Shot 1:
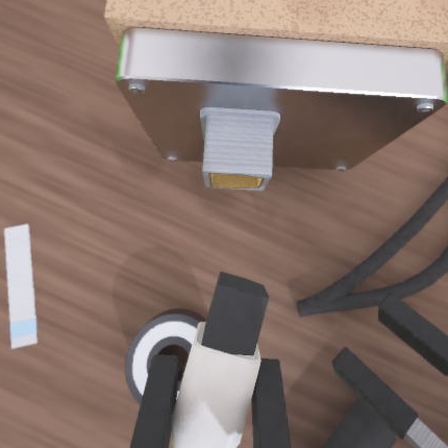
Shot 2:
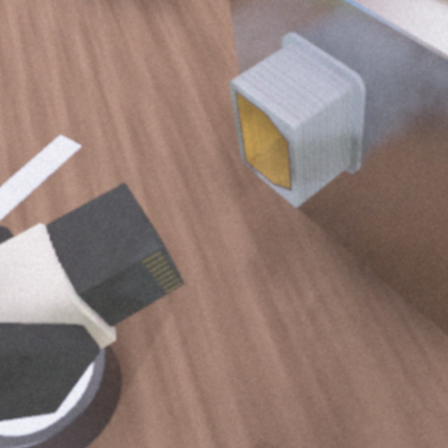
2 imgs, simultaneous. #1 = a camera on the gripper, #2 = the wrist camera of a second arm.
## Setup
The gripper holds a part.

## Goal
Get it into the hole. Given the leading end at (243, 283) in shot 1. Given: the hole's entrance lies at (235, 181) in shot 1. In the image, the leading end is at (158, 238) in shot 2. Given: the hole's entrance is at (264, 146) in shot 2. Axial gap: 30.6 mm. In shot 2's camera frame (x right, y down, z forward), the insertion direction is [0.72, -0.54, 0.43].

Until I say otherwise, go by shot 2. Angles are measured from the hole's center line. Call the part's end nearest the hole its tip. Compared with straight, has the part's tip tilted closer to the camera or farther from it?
Closer to the camera.

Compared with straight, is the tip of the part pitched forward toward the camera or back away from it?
The tip is pitched forward toward the camera.

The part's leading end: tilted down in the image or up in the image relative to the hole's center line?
Down

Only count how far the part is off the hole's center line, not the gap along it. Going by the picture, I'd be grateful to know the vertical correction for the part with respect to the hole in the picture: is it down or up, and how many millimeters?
Up, 3 mm

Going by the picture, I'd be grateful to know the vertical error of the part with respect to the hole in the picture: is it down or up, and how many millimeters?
Down, 3 mm

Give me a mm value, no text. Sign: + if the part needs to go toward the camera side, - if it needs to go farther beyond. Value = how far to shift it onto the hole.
-3

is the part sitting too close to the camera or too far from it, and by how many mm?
too close to the camera, 3 mm
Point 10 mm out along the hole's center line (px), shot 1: (234, 213)
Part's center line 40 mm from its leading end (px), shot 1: (204, 425)
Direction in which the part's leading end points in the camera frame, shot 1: [0.27, -0.95, 0.14]
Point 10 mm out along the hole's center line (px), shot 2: (229, 172)
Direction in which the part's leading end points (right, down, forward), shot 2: [0.85, -0.48, 0.22]
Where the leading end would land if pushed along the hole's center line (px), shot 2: (275, 153)
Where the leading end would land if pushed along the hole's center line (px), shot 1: (247, 182)
